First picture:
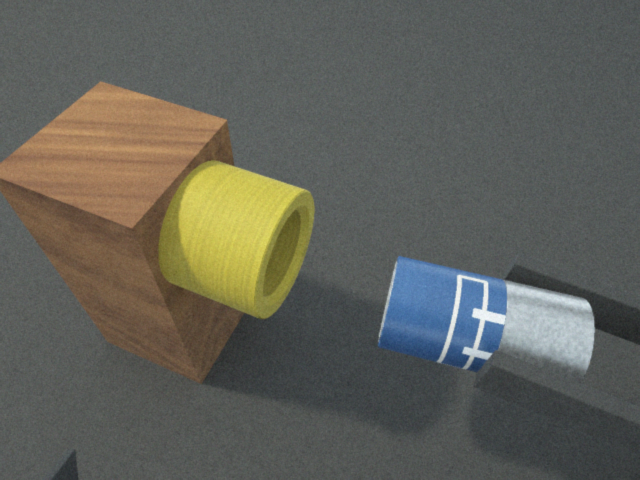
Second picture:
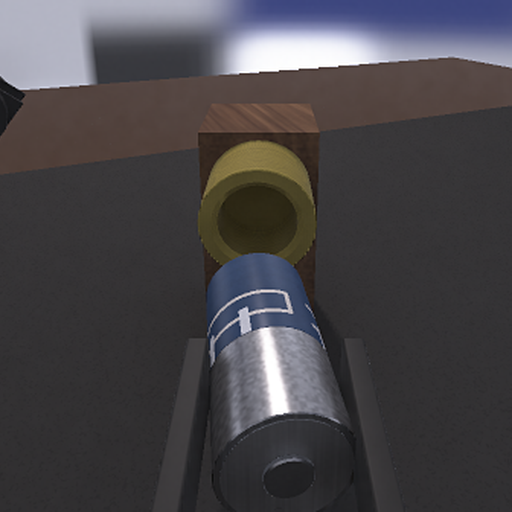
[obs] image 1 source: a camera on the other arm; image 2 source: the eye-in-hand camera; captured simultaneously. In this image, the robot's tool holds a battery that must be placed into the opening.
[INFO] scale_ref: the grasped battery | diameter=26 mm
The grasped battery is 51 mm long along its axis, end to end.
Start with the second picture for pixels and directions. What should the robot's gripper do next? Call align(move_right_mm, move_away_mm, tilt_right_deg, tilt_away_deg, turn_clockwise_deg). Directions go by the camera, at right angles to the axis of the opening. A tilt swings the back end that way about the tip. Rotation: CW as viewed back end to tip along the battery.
align(-0.4, -4.5, -8, 0, 0)
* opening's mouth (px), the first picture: x=287, y=255
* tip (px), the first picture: x=387, y=300
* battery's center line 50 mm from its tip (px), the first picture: x=572, y=345
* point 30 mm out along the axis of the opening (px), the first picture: x=386, y=291
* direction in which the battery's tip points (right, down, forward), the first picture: [-0.97, -0.22, 0.14]
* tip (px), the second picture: x=255, y=294
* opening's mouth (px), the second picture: x=257, y=225
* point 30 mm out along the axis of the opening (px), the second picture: x=254, y=278
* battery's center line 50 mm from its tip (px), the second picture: x=288, y=472
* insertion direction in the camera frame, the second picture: [0.00, -0.31, 0.95]
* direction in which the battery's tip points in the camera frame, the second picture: [-0.14, -0.32, 0.94]
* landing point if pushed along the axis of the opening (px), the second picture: x=257, y=237
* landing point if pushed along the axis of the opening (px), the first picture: x=288, y=264
